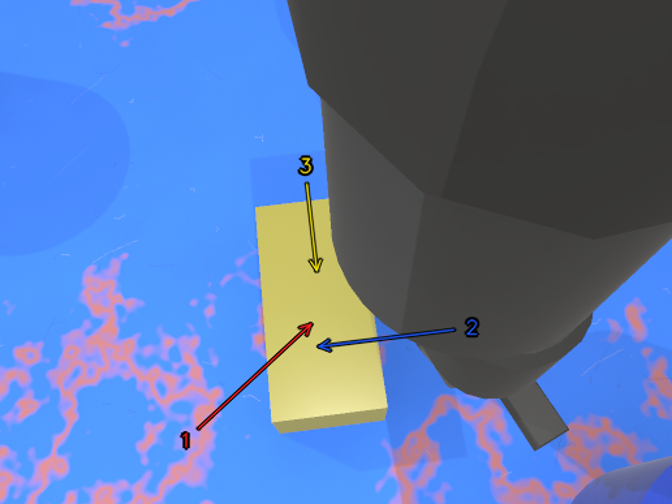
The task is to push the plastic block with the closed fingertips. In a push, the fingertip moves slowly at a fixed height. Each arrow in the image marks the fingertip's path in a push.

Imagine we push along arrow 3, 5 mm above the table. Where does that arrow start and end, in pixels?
From (306, 183) to (316, 270)

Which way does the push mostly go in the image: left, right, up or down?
down

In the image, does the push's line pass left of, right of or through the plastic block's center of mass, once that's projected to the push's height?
Through it

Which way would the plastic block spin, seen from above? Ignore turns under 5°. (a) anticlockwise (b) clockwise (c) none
c
